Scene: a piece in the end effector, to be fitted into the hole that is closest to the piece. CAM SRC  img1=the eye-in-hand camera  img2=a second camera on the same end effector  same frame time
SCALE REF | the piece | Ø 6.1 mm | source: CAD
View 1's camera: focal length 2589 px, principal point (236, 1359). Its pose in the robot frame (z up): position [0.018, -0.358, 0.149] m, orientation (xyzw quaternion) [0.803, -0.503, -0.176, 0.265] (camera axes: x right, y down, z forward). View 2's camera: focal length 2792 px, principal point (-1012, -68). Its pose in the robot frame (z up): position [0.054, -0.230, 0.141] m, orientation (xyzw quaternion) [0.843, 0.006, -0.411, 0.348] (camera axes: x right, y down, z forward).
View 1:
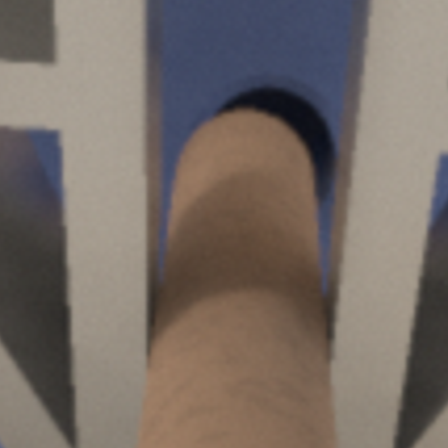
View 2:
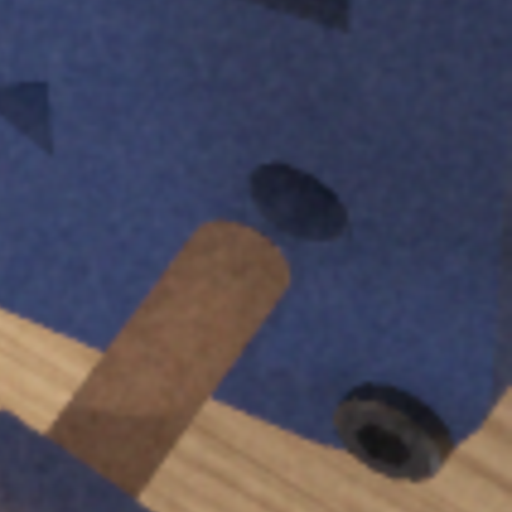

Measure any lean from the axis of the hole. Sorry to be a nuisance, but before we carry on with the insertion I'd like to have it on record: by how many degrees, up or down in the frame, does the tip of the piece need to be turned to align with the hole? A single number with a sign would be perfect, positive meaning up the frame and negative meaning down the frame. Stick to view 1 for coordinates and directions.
+3°
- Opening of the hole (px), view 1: (267, 164)
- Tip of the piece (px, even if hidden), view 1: (244, 184)
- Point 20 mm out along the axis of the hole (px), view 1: (264, 282)
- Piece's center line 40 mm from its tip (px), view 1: (237, 428)
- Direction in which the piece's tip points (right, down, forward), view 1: [0.01, -0.57, 0.82]
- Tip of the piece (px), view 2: (245, 252)
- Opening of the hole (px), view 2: (291, 208)
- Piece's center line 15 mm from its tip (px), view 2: (128, 413)
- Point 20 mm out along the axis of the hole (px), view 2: (124, 417)
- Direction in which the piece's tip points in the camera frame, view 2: [0.67, -0.59, 0.46]
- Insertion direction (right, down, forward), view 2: [0.70, -0.58, 0.42]
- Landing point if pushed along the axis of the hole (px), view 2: (290, 196)
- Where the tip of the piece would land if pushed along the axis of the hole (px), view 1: (245, 155)
